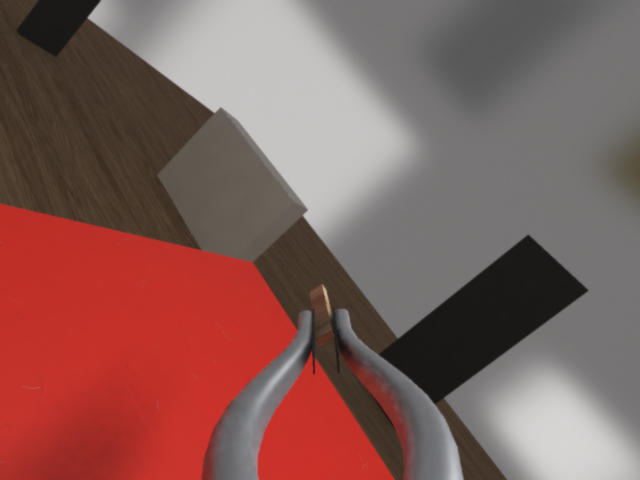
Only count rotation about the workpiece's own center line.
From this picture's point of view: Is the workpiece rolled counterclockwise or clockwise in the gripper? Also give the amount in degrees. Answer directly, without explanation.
29° counterclockwise
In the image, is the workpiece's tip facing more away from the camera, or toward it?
away
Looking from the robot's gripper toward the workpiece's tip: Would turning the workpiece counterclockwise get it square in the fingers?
no
